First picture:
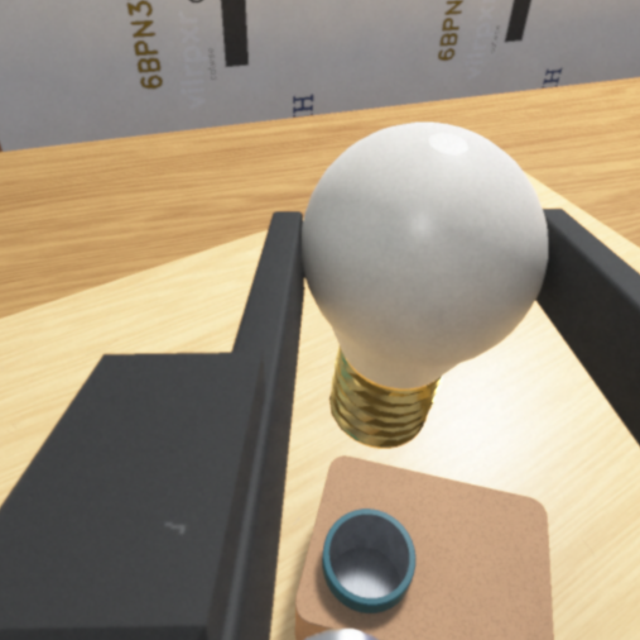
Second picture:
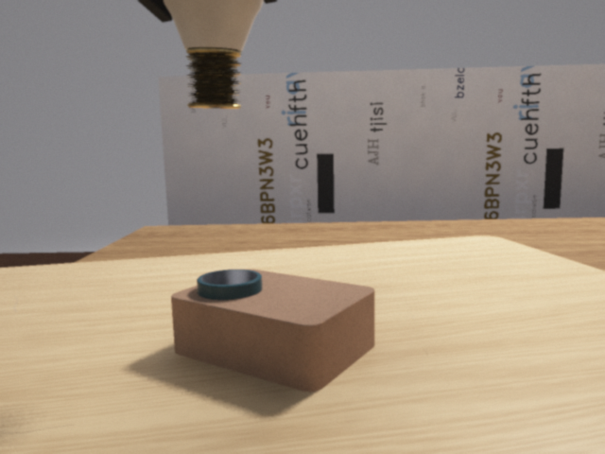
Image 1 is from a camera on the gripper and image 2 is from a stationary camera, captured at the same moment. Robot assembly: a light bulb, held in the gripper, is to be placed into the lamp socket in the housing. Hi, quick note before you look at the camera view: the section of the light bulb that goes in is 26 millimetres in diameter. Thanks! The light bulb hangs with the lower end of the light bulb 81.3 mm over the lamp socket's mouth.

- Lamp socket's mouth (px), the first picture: [369, 553]
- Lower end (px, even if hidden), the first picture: [378, 406]
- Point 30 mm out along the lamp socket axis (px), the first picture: [376, 509]
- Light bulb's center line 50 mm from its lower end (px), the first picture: [415, 265]
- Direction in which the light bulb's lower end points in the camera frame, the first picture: [-0.11, 0.76, 0.65]
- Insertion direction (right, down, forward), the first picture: [-0.05, 0.78, 0.62]
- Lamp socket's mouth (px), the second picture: [229, 276]
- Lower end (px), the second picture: [214, 108]
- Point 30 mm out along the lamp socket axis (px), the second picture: [226, 216]
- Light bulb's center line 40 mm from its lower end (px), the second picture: [213, 17]
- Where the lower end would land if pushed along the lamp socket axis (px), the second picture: [223, 275]
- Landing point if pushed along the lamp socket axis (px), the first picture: [357, 550]
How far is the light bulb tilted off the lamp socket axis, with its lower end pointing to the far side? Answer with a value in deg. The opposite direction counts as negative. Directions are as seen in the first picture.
1
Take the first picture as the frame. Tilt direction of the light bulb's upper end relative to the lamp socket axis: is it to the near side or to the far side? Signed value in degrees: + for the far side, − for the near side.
-1
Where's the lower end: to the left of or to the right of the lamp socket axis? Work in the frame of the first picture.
Left
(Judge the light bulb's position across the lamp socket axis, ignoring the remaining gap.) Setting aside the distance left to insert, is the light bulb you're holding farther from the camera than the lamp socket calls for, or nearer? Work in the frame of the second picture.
Farther
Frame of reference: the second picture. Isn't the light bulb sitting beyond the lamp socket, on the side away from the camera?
Yes
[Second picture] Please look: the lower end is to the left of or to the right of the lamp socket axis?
Left
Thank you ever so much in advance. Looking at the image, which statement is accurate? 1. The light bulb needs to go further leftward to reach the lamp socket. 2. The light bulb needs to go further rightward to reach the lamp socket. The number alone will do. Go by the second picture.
2
